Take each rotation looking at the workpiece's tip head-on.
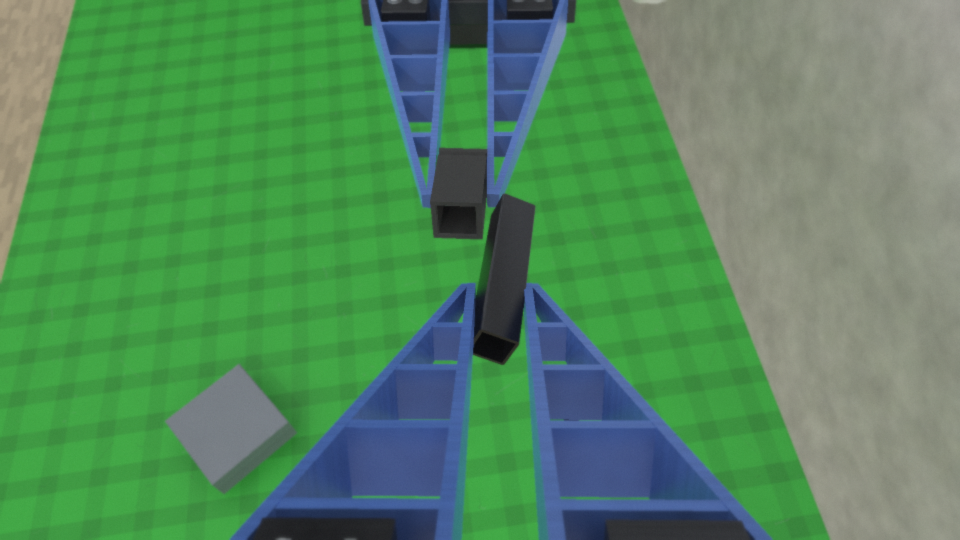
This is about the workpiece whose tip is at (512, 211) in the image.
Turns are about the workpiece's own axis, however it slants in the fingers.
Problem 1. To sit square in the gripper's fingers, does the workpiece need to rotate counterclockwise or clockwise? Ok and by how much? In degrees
23 degrees clockwise
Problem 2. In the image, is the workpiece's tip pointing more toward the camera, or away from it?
away
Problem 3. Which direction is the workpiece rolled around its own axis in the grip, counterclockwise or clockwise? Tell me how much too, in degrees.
23 degrees counterclockwise
